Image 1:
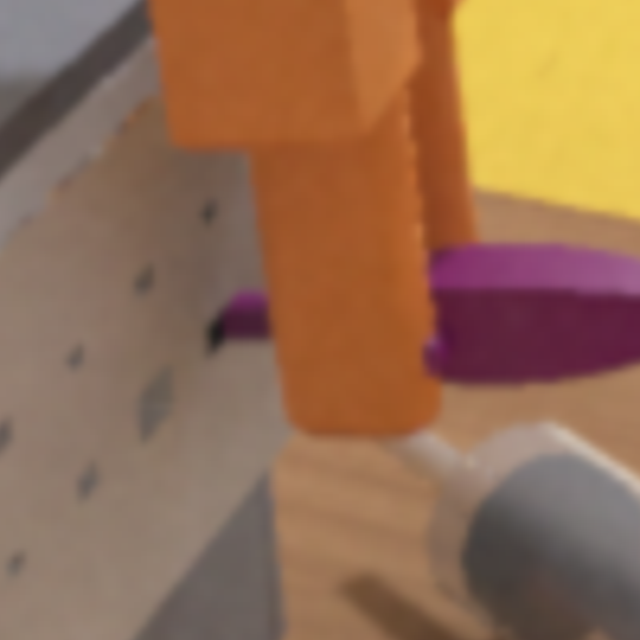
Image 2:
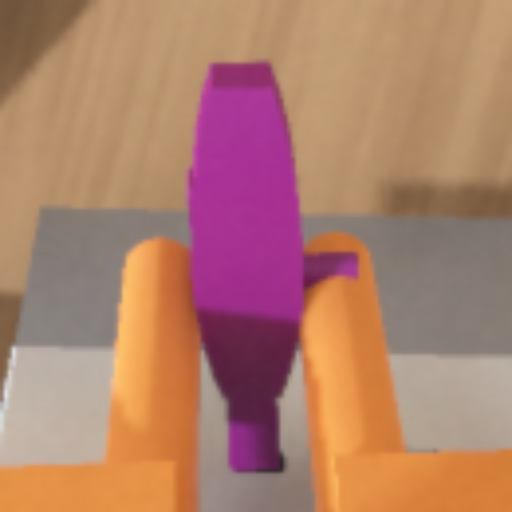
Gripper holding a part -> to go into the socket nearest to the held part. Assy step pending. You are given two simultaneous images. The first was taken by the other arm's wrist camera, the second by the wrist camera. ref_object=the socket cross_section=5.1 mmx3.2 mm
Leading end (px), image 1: x=230, y=316
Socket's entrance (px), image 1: x=218, y=330
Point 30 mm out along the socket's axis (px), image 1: x=556, y=369
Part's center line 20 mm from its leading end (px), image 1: x=458, y=314
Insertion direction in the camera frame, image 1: [-0.92, -0.14, 0.37]
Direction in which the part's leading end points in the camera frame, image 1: [-0.94, -0.03, 0.35]
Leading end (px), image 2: x=254, y=459
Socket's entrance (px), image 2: x=257, y=460
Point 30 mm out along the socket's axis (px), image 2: x=274, y=158
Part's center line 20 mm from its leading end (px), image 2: x=247, y=269
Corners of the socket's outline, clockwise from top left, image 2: x=228, y=449, x=283, y=450, x=286, y=472, x=230, y=471
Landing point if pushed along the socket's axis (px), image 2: x=254, y=469
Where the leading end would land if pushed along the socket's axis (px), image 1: x=219, y=315

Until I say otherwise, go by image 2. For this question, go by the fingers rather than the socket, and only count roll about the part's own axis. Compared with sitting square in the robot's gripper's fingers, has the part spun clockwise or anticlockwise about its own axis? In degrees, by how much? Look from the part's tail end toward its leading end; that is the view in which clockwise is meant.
Unclear from this view: somewhere between 22 degrees clockwise and 7 degrees anticlockwise. I'd look again from closer, or from another side.

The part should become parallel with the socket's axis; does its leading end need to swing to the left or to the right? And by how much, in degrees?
5 degrees left

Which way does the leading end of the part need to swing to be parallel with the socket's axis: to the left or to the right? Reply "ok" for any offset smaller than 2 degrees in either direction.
Left

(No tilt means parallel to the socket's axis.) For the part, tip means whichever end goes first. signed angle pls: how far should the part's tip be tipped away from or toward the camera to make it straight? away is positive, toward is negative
-5°

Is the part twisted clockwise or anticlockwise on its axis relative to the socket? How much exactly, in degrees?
Unclear from this view: somewhere between 25 degrees clockwise and 4 degrees anticlockwise. A closer look or another angle would help.

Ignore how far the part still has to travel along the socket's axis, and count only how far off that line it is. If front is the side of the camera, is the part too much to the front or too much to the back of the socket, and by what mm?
Too much to the front, 1 mm.
